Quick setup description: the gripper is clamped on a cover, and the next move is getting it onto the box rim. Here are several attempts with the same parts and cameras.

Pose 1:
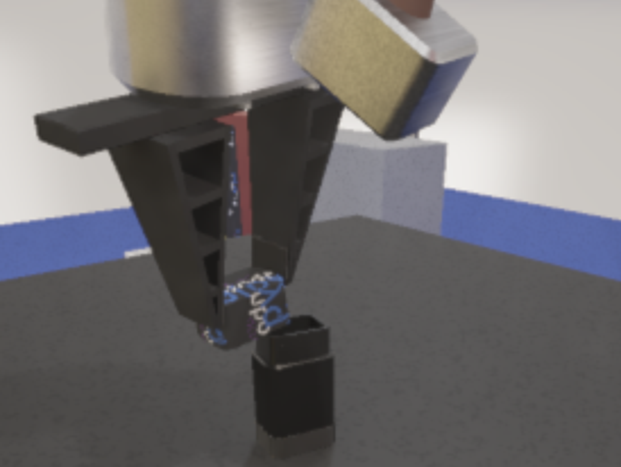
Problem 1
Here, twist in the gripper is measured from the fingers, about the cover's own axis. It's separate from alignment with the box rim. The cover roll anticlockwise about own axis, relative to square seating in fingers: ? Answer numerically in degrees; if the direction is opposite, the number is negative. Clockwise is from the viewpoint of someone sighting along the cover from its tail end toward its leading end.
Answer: -20

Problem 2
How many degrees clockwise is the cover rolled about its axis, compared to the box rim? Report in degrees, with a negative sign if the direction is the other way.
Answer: -10

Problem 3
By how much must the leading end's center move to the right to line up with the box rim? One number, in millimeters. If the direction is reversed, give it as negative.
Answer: 18.2

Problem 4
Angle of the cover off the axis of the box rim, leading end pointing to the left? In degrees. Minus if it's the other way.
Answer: -8

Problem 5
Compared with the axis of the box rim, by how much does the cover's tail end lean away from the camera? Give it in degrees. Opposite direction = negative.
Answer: -5
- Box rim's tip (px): (291, 324)
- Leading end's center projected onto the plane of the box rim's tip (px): (245, 333)

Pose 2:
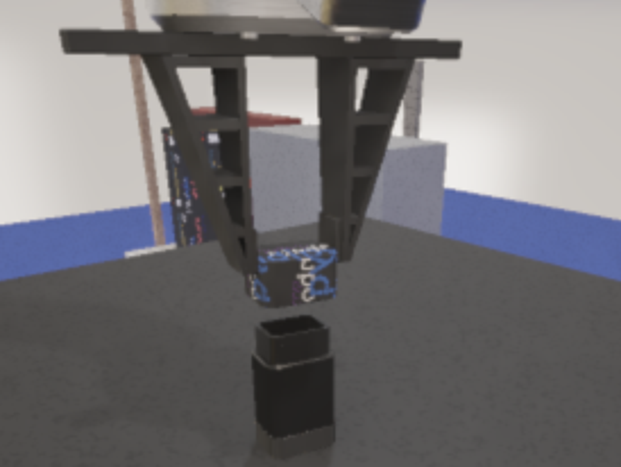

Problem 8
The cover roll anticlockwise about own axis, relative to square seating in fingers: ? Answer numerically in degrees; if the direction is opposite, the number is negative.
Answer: 0

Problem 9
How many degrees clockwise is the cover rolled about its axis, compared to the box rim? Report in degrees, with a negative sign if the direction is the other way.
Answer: 0

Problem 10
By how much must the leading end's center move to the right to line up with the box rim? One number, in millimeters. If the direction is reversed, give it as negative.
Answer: 0.0

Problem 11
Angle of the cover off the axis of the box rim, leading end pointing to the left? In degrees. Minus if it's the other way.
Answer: 0

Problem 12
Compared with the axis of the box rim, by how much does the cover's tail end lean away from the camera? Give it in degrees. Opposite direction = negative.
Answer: 0
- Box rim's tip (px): (291, 324)
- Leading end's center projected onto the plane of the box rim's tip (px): (291, 324)

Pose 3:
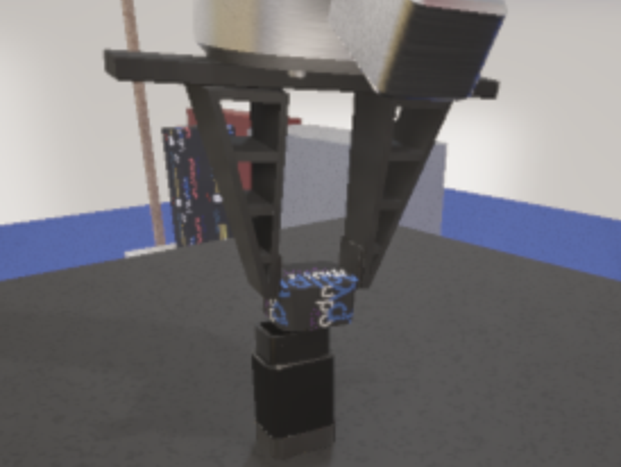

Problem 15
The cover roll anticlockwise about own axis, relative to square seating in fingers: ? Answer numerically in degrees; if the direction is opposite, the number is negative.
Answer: 0

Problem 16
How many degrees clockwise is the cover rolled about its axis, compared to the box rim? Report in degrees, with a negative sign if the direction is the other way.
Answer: 0

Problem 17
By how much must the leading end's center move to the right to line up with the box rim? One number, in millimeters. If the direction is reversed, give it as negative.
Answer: -6.1

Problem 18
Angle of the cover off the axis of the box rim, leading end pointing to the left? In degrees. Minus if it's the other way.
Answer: 5

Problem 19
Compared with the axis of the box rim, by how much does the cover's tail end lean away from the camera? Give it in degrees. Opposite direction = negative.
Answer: -4
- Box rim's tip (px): (291, 324)
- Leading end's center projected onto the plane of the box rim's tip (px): (307, 326)
